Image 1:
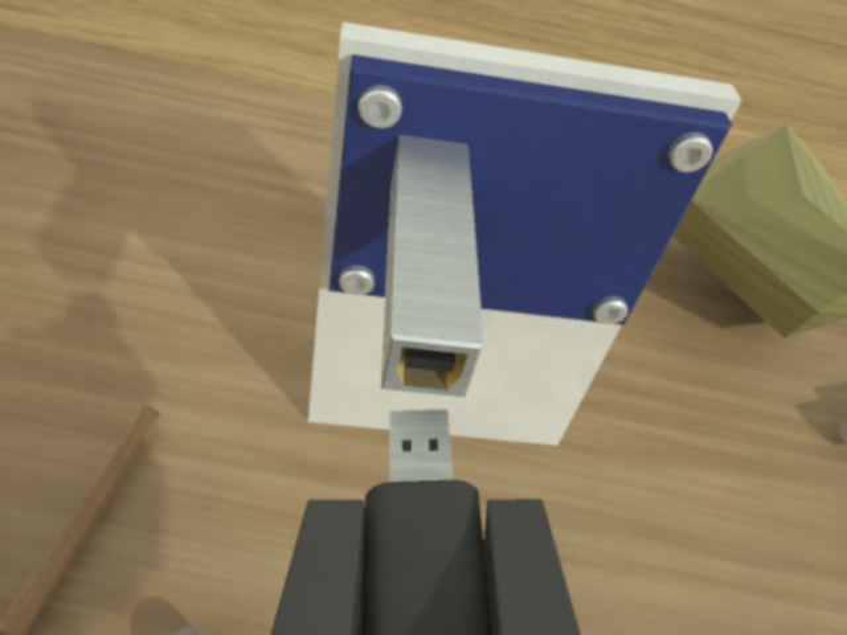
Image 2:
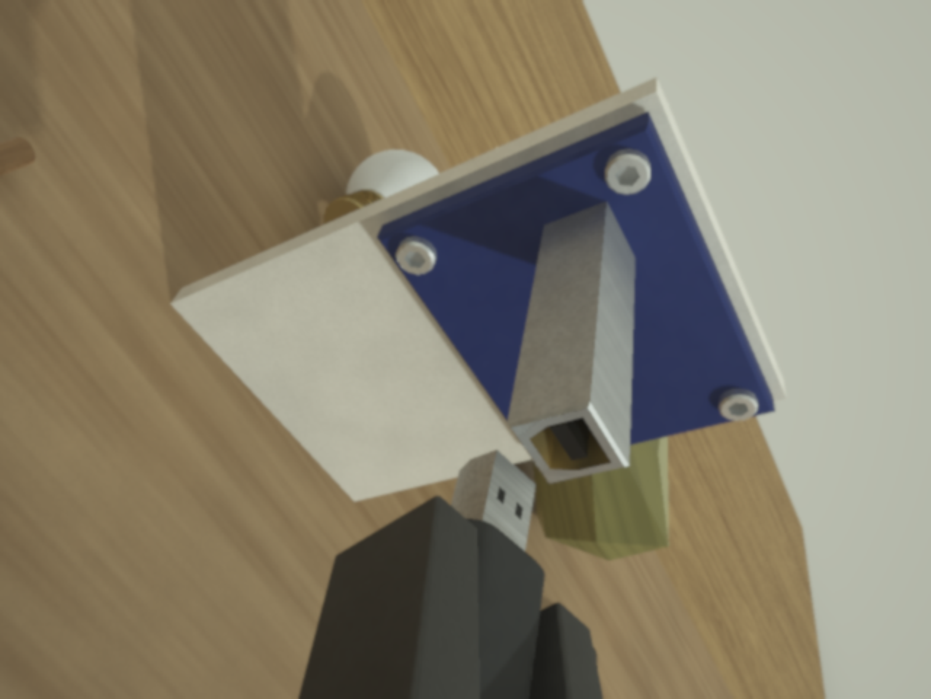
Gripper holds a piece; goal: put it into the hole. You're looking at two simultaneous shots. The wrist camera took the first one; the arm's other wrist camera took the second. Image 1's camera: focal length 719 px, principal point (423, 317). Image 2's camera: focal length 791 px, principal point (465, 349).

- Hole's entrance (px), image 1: (430, 369)
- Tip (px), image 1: (418, 423)
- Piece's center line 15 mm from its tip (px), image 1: (422, 524)
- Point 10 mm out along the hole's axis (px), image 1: (430, 432)
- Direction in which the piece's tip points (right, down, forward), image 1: [-0.04, -0.76, 0.65]
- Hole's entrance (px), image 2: (568, 447)
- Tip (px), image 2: (494, 473)
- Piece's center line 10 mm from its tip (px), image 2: (481, 540)
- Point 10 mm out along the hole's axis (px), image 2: (561, 512)
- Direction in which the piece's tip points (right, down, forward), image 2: [0.19, -0.70, 0.69]
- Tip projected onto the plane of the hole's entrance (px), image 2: (496, 465)
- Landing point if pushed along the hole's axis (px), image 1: (418, 415)
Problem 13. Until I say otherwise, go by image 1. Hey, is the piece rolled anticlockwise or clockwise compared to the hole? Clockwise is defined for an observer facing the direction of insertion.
Anticlockwise
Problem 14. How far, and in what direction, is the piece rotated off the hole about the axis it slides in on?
10 degrees counterclockwise
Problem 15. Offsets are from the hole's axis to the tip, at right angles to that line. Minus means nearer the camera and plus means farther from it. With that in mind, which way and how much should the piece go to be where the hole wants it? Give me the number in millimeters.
-10.3 mm
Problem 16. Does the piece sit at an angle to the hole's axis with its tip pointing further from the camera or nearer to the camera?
Nearer
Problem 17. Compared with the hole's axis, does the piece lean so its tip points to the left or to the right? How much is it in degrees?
2° left
